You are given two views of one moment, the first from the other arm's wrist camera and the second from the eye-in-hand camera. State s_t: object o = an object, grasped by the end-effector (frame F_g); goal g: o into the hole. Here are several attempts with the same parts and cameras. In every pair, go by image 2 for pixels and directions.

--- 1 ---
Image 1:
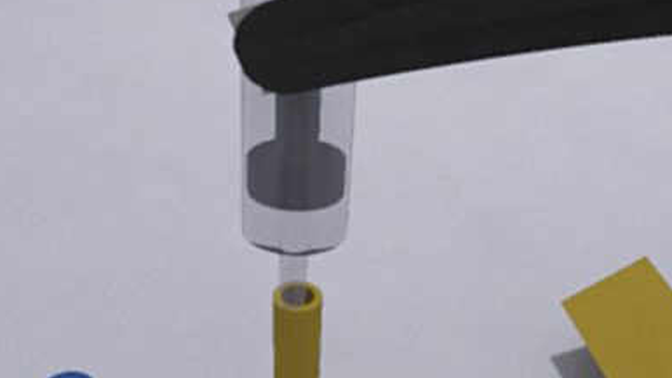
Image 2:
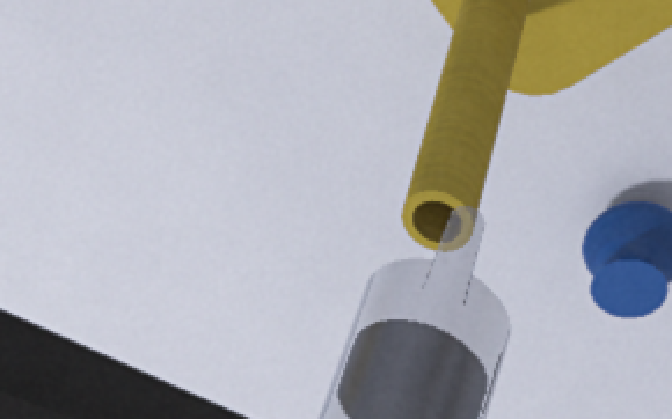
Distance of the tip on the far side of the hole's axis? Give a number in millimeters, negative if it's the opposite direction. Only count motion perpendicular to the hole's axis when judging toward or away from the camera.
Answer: -4
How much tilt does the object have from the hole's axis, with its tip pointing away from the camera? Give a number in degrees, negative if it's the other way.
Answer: -3
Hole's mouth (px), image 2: (437,222)

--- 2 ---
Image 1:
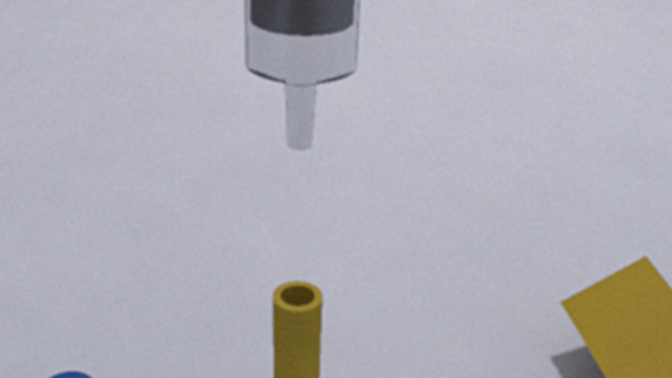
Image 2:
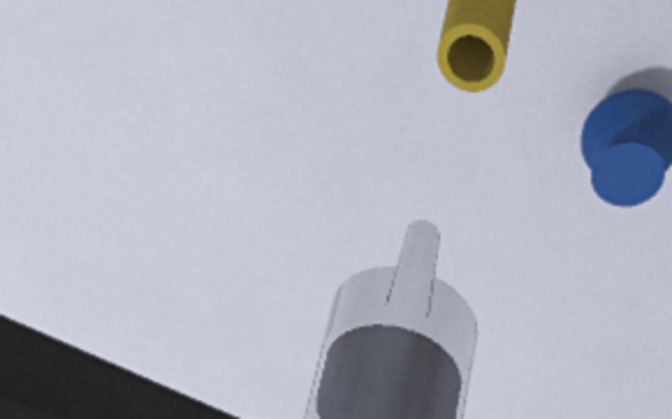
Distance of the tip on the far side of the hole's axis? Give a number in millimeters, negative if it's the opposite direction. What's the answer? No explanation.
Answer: 2
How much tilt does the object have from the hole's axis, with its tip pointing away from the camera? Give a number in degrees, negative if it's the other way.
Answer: 1
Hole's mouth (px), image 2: (471,59)

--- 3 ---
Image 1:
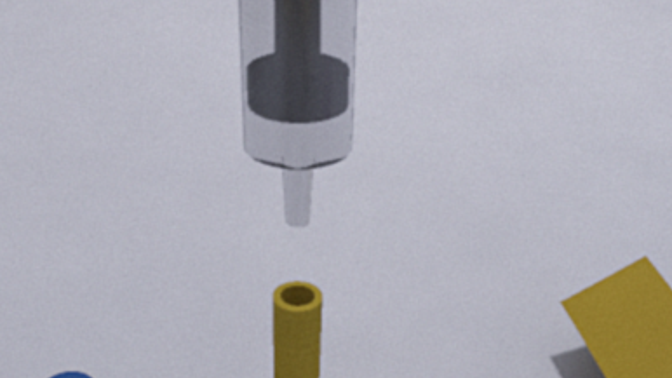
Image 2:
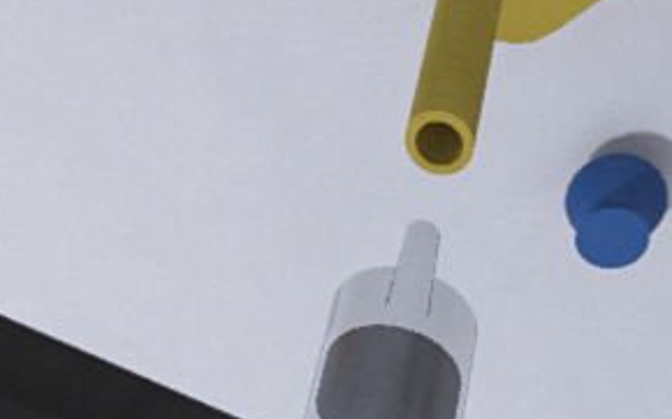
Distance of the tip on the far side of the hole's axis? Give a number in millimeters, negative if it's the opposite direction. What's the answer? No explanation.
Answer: 0
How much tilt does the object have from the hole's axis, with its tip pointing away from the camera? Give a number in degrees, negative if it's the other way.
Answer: 0
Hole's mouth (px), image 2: (439,144)
